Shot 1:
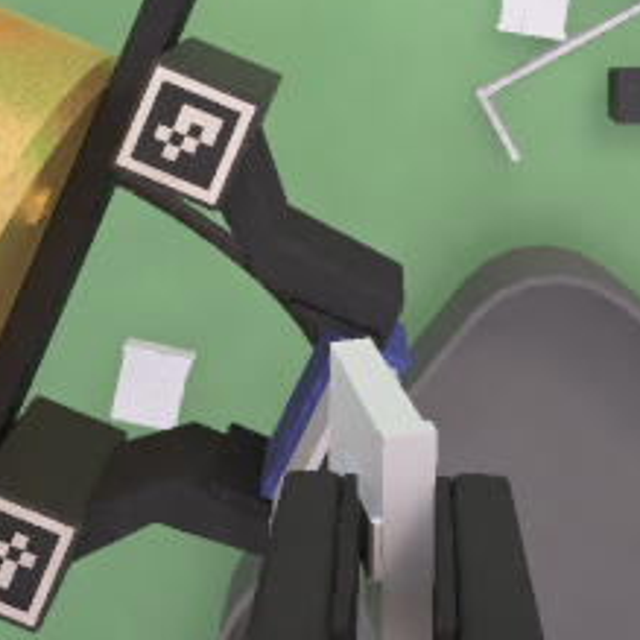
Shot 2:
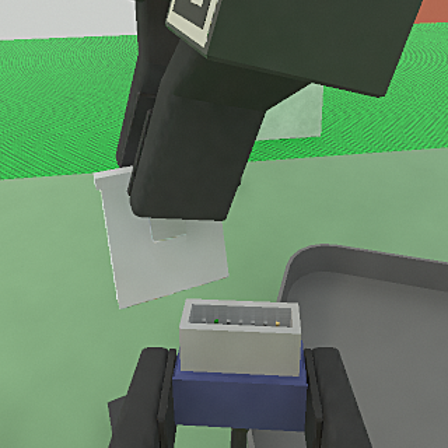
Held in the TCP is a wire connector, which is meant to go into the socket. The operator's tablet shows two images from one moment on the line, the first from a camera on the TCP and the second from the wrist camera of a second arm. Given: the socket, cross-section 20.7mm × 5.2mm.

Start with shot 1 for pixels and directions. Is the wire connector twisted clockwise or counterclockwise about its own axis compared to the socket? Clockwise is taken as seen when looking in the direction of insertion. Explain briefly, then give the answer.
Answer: Across its leading end, its midline runs from (328, 425) to (367, 419)
Matched to the socket, that would run from (330, 416) to (365, 428)
So it's rolled about 25° counterclockwise
So: counterclockwise

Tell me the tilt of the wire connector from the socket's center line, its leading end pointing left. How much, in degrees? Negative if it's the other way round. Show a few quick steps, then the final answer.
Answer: Leading end at (348, 422)
20 mm back along its center line: (397, 521)
If it were straight, that would be at (350, 533)
The difference has a component of 46.5 px right
At about 9.79 px/mm, that's 46.5 / 9.79 = 4.7 mm
Its tail end leans asin(4.7 / 20) = 14° that way, so its leading end points left
So: 14

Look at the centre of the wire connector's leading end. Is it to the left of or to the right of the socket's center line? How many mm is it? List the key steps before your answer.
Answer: Leading end at (348, 422), socket at (335, 476)
Gap along the axis ≈ 9.6 mm
Pushed straight in, it lands at (347, 381)
Its miss has a component of 13.0 px right
Scale that way ≈ 7.47 px/mm
Offset = 13.0 / 7.47 = 1.7 mm
So: right, 1.7 mm

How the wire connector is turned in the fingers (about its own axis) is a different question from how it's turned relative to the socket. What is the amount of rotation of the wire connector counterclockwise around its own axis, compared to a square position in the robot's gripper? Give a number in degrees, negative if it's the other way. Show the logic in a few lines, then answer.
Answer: Across its leading end, its midline runs from (328, 425) to (367, 419)
Square in the fingers, that would run from (328, 425) to (367, 419)
So it's rolled about 0°
So: 0

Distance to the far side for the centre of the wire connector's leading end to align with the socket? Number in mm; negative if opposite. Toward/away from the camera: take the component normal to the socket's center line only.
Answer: 13.0

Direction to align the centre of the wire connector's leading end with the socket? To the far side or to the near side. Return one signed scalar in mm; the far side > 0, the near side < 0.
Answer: 13.0

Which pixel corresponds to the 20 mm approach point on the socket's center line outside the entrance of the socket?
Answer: (335, 588)

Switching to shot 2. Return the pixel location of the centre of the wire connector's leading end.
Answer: (173, 287)

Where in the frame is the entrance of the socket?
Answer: (240, 315)

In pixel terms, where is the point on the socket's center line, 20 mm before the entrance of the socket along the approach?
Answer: (241, 229)

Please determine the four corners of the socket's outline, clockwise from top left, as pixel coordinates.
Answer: (192, 304), (291, 308), (292, 327), (187, 322)

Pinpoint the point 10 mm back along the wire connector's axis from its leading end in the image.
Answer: (166, 236)

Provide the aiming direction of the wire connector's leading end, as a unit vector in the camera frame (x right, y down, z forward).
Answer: [0.12, 0.99, 0.09]

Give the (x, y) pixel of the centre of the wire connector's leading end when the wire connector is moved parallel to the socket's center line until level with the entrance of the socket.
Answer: (175, 329)

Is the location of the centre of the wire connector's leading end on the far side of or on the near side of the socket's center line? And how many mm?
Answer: near side, 2.6 mm

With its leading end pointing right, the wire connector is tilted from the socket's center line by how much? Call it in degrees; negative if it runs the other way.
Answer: 6

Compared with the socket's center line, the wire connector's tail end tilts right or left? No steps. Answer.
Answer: left
